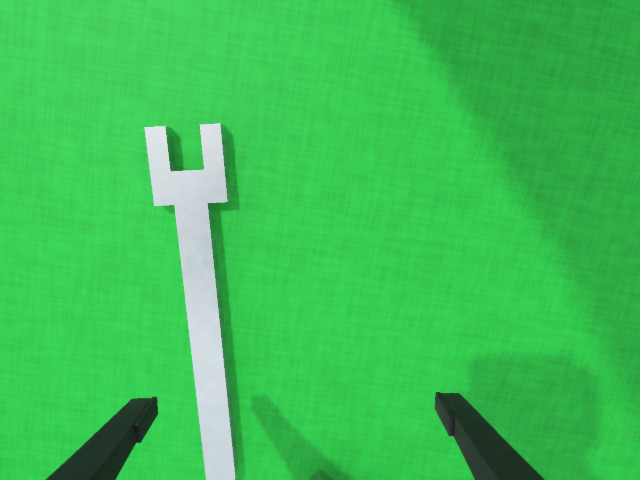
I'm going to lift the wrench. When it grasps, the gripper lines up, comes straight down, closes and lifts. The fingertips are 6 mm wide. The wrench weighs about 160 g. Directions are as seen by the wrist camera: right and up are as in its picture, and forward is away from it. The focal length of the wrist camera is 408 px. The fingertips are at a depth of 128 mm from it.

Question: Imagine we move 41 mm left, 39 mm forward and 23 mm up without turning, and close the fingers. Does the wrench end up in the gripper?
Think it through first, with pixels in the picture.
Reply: Open fingertips: (96, 309) and (309, 307)
Their height above the table: 15 mm
Way in: clear.
Between the pads: nothing. They close 7 mm short of it.
Answer: No.
